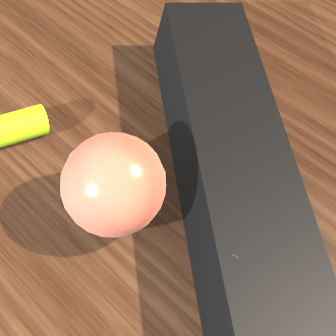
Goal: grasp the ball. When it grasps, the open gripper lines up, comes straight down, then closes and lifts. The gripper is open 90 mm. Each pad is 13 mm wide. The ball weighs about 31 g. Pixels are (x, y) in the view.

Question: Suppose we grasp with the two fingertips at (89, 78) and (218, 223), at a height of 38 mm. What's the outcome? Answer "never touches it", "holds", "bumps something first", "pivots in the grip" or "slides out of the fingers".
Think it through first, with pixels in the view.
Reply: Way in: clear.
The fingers overlap it by 5 mm from their tips.
They meet a corner or a slope.
That's too steep for friction to hold.
Answer: slides out of the fingers
